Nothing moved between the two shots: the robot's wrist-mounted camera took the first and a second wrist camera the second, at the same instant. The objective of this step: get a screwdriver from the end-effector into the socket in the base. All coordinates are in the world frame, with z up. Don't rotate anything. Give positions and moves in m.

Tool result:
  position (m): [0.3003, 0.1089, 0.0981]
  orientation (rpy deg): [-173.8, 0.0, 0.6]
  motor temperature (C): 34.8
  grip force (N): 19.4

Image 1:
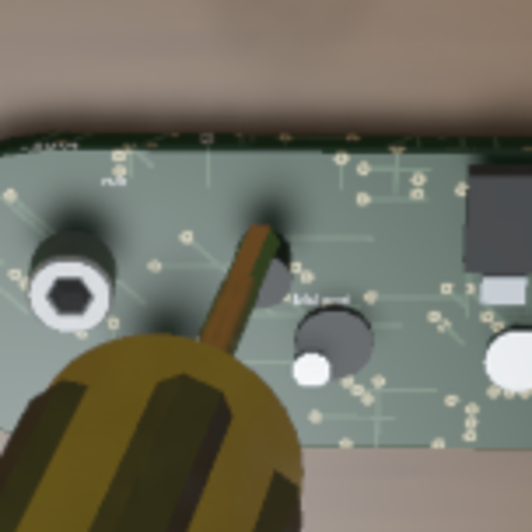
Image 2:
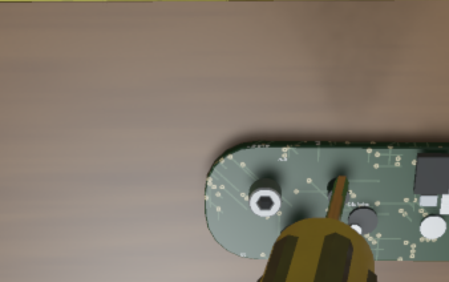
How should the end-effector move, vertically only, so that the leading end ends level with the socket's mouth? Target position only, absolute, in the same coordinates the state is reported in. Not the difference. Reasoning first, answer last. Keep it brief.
Now at [0.3003, 0.1089, 0.0981]
Move by [0.0000, 0.0000, -0.0069]
x: 0.3003 + 0.0000 = 0.3003
y: 0.1089 + 0.0000 = 0.1089
z: 0.0981 - 0.0069 = 0.0912
So: [0.3003, 0.1089, 0.0912]
